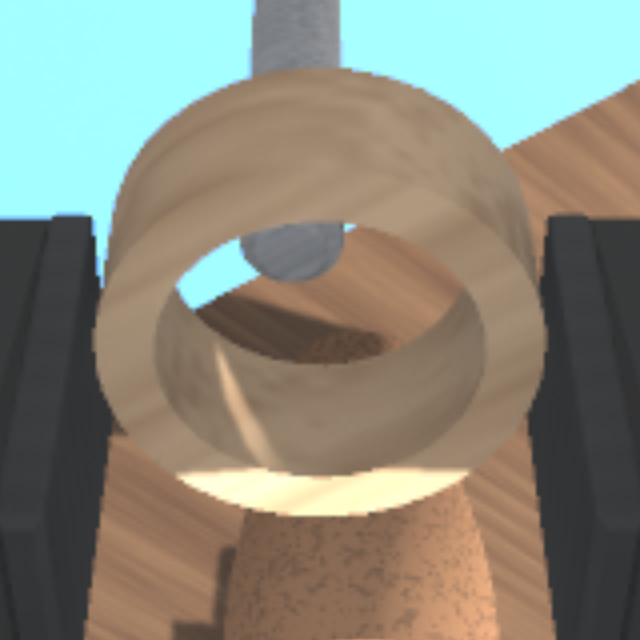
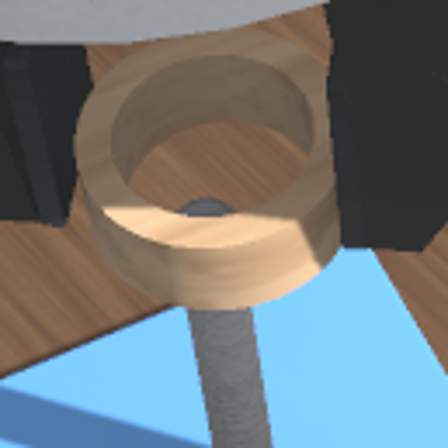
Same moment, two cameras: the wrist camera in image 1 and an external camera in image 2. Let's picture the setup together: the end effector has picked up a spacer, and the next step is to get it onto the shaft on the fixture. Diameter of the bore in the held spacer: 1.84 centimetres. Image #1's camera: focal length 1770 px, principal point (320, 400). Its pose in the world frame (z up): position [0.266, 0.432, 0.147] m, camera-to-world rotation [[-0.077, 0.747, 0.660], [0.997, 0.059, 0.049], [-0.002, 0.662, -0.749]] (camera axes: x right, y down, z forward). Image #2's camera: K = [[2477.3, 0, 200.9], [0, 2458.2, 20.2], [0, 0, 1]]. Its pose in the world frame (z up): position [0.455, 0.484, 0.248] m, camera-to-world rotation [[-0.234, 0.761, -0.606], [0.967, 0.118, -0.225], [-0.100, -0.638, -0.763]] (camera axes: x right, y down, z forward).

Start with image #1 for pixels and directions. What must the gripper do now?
It's lined up and straight, so guide it straight on.
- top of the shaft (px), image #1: (291, 253)
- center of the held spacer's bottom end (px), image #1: (320, 247)
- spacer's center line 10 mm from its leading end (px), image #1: (320, 355)
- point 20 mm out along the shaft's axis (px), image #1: (285, 483)
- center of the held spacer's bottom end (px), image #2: (223, 199)
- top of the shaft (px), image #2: (203, 218)
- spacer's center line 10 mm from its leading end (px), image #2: (212, 135)
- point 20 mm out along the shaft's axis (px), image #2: (180, 85)
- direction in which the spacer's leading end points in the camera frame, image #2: [0.10, 0.64, 0.76]
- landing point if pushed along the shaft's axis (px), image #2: (224, 207)
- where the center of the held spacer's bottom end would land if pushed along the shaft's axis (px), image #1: (320, 234)
